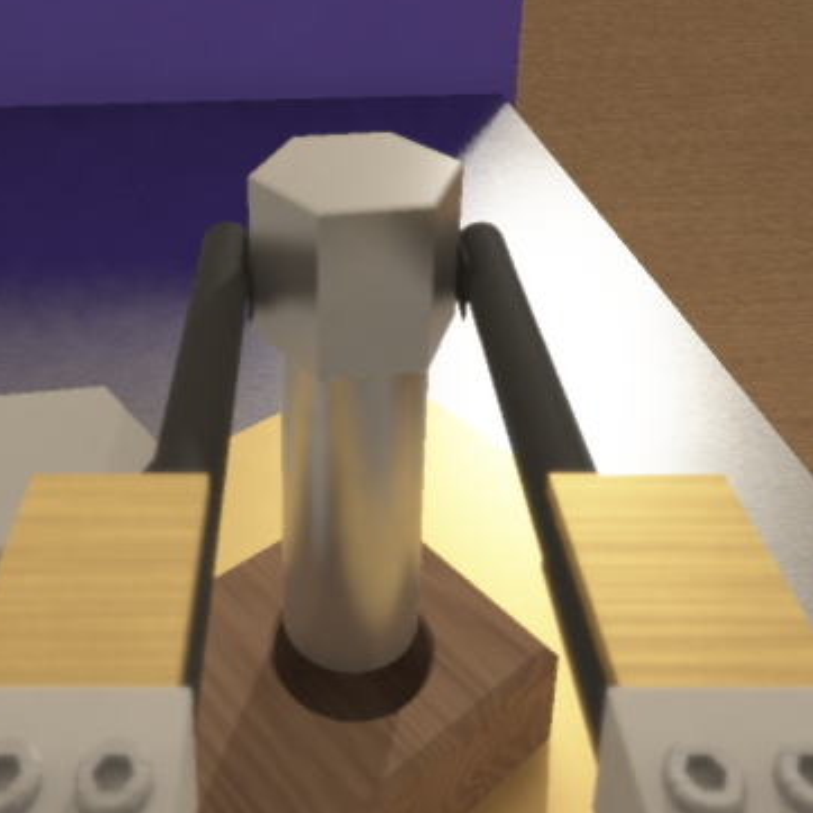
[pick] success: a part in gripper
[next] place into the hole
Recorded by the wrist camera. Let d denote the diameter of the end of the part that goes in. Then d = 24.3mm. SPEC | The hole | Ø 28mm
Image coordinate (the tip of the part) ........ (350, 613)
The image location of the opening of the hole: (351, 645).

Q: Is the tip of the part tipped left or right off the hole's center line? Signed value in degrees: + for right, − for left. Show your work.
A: Tip at (350, 613)
50 mm back along its center line: (354, 375)
If it were straight, that would be at (354, 375)
The difference has a component of 0.0 px left
At about 6.13 px/mm, that's 0.0 / 6.13 = 0.0 mm
Its back end leans asin(0.0 / 50) = 0° that way
=> 0

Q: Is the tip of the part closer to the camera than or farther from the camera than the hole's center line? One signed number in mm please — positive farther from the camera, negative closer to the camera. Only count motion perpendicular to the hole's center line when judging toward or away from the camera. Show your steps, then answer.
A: Tip at (350, 613), hole at (351, 645)
Gap along the axis ≈ 3.3 mm
Pushed straight in, it lands at (350, 627)
Its miss has a component of 18.1 px farther from the camera
Scale that way ≈ 4.73 px/mm
Offset = 18.1 / 4.73 = 3.8 mm
=> +3.8

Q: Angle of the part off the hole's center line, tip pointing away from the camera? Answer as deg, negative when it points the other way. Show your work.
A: Tip at (350, 613)
50 mm back along its center line: (354, 375)
If it were straight, that would be at (354, 375)
The difference has a component of 0.0 px farther from the camera
At about 3.64 px/mm, that's 0.0 / 3.64 = 0.0 mm
Its back end leans asin(0.0 / 50) = 0° that way
=> 0
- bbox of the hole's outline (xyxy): [272, 582, 430, 718]
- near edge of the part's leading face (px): (349, 672)
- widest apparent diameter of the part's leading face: 135 px
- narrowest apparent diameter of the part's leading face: 110 px
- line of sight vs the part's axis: 43 degrees
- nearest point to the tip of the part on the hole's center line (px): (351, 631)
